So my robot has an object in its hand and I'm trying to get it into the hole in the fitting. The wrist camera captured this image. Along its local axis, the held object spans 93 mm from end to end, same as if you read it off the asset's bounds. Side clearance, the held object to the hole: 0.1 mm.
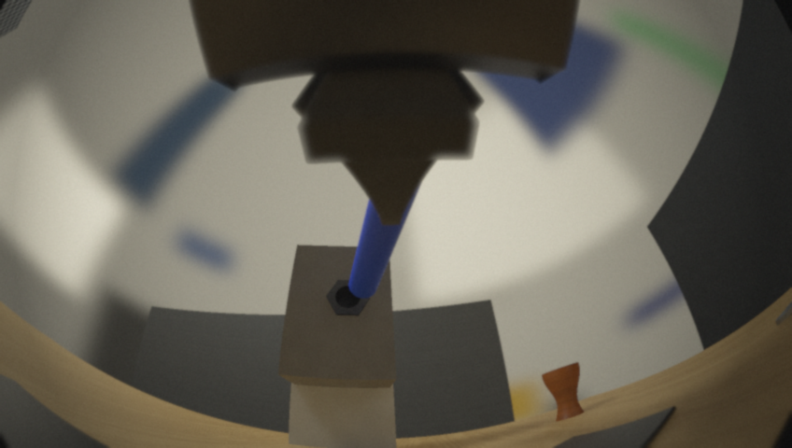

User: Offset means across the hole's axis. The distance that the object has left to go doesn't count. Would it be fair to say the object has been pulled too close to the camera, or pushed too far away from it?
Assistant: pulled
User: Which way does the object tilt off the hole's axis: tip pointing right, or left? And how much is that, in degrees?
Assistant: 8° left
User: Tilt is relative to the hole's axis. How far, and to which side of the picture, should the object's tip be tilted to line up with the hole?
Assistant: 8° to the right
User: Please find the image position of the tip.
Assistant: (363, 285)
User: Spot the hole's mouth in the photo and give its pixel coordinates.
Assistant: (347, 296)
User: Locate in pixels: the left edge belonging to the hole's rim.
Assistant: (335, 296)
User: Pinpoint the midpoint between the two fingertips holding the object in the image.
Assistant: (390, 202)
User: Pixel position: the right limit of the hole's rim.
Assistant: (360, 296)
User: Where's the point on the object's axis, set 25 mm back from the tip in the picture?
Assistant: (370, 263)
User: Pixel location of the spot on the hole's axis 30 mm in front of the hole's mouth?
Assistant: (345, 273)
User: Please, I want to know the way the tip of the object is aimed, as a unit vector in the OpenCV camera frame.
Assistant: [-0.23, 0.64, 0.74]
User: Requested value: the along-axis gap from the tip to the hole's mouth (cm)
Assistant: 2.31
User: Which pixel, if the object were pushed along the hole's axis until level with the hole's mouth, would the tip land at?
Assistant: (362, 302)
